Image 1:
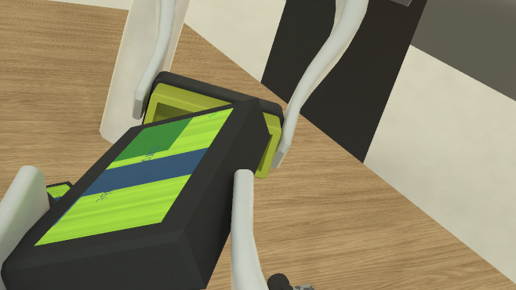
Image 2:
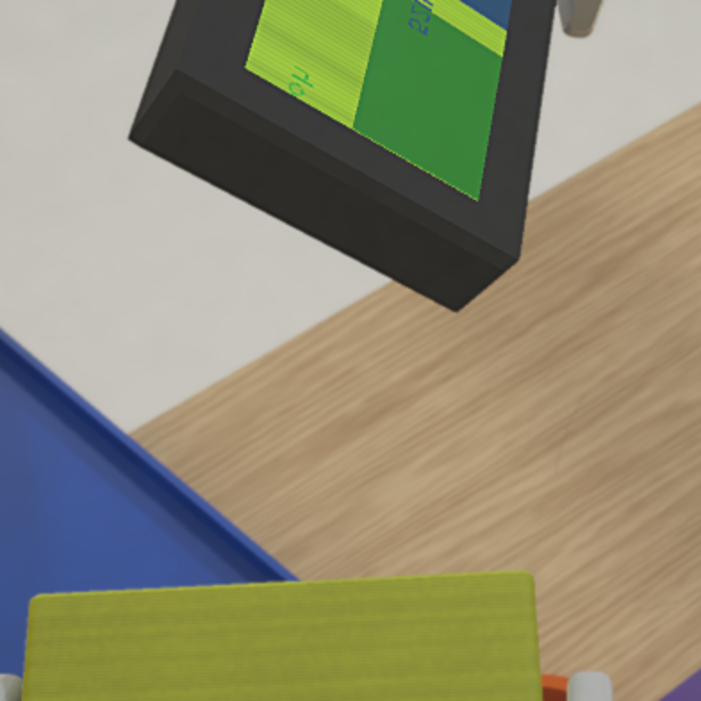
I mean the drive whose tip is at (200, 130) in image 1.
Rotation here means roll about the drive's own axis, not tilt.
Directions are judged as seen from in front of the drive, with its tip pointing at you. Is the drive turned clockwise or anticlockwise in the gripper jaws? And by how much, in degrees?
Clockwise, 18°
